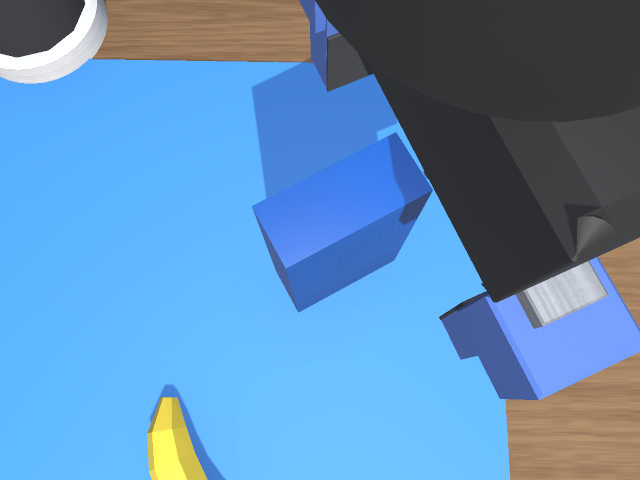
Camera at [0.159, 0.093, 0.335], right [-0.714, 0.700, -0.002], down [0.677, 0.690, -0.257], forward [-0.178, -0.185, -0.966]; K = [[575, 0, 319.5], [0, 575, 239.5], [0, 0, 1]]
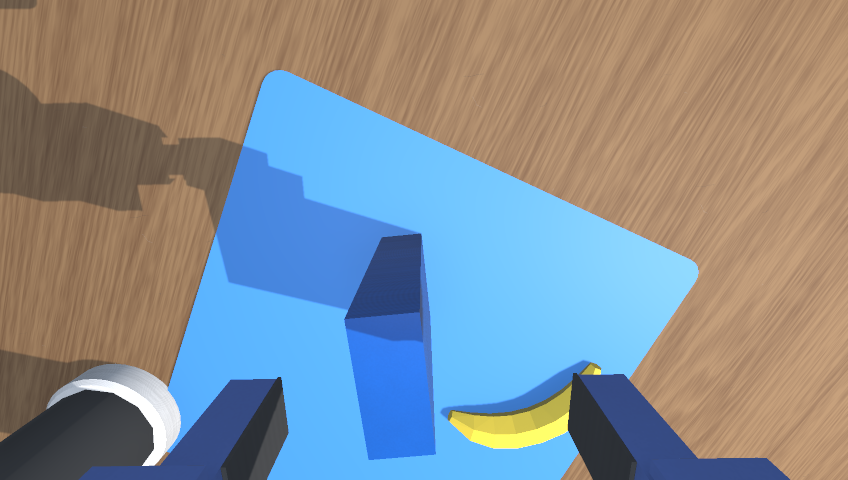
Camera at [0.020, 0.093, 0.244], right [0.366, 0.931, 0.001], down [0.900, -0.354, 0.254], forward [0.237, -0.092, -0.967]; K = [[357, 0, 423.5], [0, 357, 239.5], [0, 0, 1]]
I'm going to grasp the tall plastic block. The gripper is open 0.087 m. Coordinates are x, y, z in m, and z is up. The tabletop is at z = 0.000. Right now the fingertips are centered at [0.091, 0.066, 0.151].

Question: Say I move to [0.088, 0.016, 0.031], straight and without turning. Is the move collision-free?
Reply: No.

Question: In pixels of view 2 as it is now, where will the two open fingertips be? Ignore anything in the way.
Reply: [282, 294] and [418, 292]

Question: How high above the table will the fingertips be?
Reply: 0.031 m
